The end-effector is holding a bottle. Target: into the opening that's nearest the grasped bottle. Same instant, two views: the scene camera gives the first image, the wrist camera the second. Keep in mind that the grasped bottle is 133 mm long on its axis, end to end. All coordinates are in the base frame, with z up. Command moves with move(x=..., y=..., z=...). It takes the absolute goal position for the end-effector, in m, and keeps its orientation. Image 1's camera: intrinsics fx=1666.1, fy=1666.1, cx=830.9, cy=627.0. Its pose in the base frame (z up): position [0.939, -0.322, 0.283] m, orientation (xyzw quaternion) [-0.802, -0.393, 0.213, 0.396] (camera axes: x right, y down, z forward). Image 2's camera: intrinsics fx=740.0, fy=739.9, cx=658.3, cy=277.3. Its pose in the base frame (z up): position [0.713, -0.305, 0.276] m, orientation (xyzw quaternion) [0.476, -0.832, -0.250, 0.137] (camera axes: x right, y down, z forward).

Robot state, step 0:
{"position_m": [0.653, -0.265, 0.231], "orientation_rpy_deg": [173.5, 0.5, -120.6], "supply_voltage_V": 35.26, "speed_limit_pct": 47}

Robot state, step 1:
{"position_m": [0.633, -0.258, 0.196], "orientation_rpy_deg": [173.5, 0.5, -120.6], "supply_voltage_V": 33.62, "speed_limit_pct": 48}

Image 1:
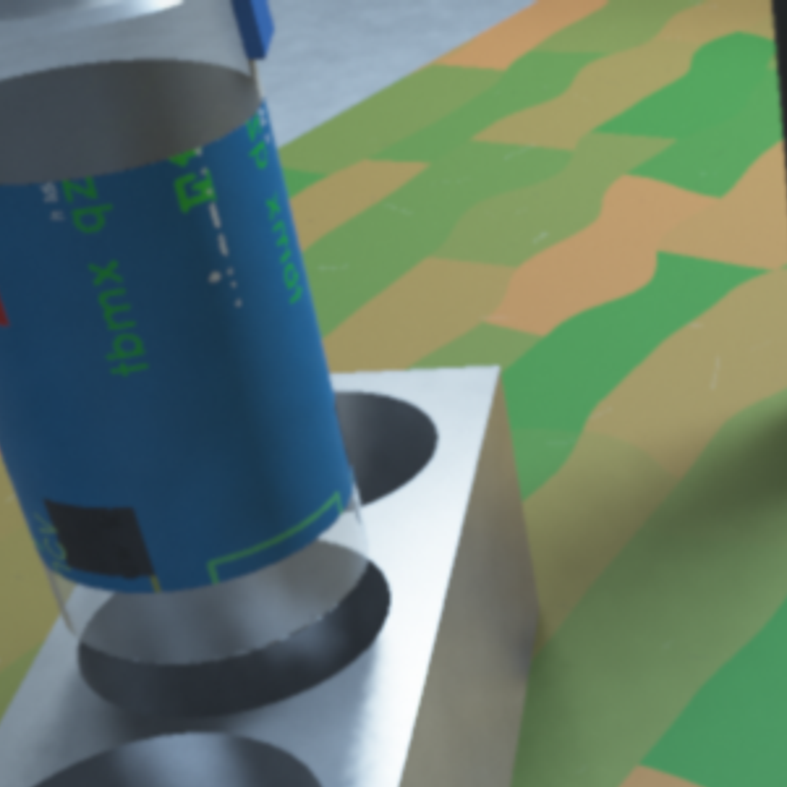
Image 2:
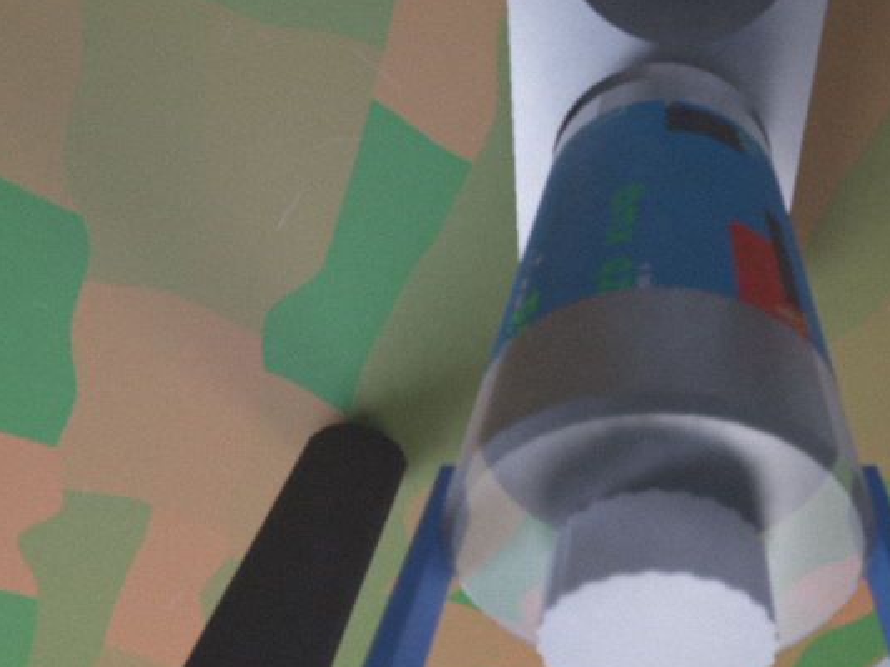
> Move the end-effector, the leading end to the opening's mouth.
move(x=0.631, y=-0.257, z=0.184)
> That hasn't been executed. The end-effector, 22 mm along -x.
move(x=0.611, y=-0.258, z=0.196)
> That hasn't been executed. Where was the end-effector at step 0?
[0.653, -0.265, 0.231]
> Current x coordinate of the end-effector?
0.633 m
